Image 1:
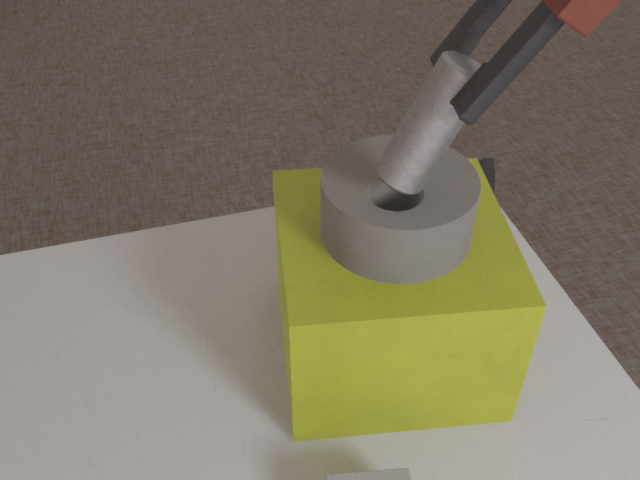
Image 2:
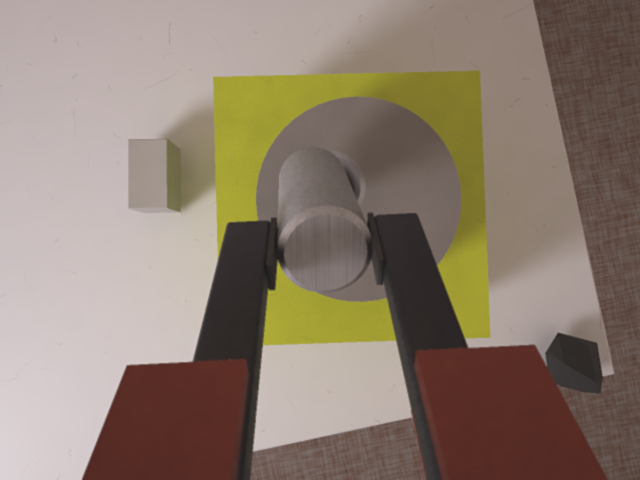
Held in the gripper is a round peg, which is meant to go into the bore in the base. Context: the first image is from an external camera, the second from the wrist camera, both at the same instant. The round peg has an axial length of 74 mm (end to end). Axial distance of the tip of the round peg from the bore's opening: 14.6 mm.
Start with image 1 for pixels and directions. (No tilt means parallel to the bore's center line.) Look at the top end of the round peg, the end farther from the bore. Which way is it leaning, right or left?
Right
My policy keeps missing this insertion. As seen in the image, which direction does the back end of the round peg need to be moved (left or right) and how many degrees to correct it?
Left, 24.0 degrees
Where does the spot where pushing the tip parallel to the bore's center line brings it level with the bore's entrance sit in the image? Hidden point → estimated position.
(394, 201)
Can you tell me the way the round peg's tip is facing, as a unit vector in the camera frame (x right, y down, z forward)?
[-0.42, 0.73, 0.53]
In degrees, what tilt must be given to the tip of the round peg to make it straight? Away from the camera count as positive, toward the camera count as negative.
+8.7°
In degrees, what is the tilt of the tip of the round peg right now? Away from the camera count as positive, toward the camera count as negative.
-8.7°
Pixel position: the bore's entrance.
(394, 193)
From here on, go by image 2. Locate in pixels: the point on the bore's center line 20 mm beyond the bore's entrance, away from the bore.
(330, 180)
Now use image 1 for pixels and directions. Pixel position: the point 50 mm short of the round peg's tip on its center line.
(443, 104)
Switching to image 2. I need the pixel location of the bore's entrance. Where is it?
(328, 186)
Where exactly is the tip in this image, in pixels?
(312, 178)
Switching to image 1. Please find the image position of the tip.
(396, 180)
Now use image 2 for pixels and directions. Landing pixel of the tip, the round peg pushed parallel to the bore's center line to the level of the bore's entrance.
(312, 183)
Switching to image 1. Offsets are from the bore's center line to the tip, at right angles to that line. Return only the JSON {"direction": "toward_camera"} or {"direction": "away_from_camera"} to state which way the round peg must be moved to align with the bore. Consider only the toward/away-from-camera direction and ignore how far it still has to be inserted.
{"direction": "away_from_camera"}
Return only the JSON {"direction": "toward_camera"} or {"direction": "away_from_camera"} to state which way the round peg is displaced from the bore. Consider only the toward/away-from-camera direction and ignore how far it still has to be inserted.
{"direction": "toward_camera"}
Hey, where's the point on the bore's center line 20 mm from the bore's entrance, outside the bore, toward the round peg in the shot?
(397, 164)
